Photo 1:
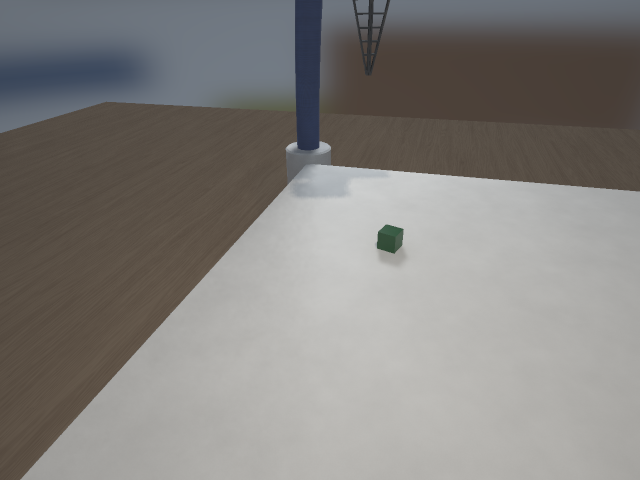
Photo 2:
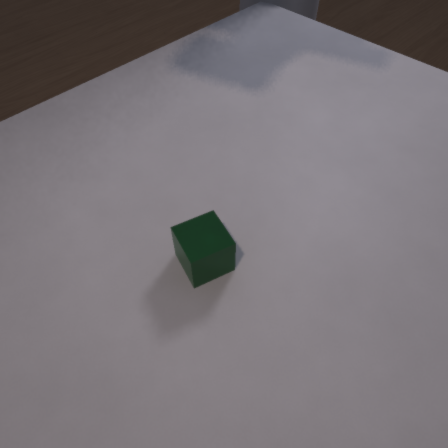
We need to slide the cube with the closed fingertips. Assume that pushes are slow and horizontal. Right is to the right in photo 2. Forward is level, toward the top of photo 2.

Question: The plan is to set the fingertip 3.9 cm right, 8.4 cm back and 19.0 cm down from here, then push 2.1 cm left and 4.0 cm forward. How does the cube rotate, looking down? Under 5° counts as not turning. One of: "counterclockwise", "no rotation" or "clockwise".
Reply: no rotation
